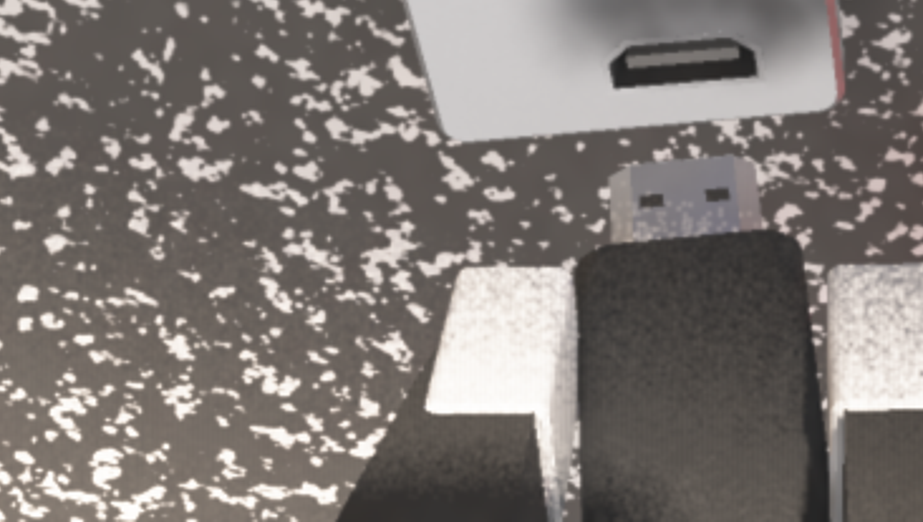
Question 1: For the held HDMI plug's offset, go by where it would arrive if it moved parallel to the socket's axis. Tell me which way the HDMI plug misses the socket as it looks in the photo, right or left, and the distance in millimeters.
Right, 1.1 millimeters
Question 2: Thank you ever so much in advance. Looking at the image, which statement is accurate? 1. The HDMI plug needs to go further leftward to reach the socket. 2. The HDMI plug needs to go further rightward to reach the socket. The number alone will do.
1
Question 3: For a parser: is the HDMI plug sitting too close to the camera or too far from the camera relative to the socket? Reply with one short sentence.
It is too far from the camera.
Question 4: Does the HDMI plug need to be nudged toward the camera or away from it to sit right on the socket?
Toward it
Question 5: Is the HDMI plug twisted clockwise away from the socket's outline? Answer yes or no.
Yes
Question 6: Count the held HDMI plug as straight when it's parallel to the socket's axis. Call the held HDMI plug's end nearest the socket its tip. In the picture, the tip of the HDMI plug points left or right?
left
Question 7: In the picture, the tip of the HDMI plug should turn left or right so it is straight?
right
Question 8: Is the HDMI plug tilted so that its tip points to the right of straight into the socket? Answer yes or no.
no
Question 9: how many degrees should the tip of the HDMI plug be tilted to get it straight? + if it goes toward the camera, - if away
-18°
